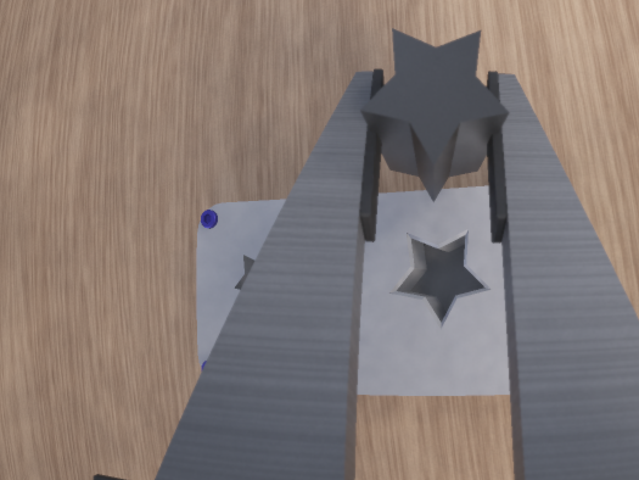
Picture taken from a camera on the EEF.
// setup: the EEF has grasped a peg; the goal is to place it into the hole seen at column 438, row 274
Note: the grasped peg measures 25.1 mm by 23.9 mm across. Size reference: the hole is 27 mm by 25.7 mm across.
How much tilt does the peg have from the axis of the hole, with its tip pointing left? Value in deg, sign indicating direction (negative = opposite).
13
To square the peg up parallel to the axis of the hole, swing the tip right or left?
right
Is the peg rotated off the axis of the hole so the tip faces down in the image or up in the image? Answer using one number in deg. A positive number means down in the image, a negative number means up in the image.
-4
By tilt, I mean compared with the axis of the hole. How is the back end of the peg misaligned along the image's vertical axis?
Tilted down
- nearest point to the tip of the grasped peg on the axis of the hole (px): (430, 273)
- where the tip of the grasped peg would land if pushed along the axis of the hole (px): (441, 164)
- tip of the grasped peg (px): (434, 156)
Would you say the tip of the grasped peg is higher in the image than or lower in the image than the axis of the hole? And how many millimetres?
higher, 33.2 mm
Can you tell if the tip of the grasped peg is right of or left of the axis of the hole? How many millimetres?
right, 0.6 mm
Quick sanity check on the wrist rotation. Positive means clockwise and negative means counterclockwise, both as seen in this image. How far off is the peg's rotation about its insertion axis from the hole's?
3°
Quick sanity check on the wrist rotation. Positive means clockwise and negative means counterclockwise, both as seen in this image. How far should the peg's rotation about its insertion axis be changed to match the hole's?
-3°
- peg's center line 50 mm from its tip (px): (434, 117)
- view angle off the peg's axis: 9 degrees
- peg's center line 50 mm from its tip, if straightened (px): (381, 103)
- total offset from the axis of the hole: 33.2 mm
